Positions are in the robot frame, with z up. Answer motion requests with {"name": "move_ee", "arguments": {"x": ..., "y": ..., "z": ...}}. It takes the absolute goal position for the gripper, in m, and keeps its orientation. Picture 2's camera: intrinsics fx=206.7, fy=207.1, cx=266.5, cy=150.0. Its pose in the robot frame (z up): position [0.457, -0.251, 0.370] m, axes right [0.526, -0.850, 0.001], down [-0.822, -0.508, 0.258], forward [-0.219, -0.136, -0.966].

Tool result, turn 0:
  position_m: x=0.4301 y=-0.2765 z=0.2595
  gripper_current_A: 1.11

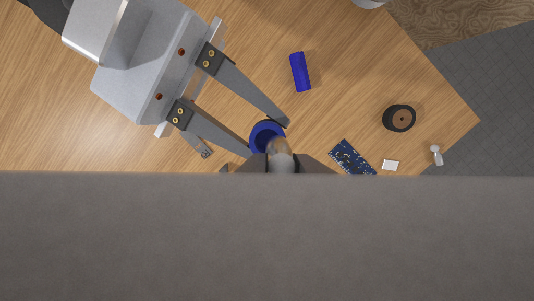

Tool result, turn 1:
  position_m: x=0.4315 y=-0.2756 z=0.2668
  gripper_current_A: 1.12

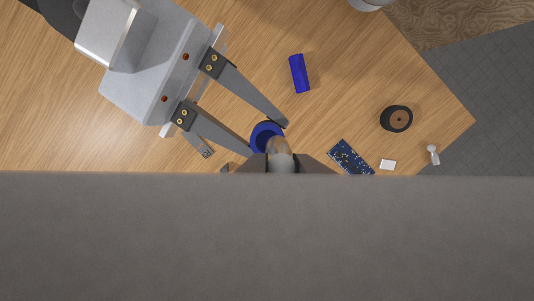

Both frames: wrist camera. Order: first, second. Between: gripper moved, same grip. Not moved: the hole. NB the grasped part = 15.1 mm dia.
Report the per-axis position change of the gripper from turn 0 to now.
x=0.0014 y=0.0009 z=0.0073
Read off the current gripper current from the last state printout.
1.12 A
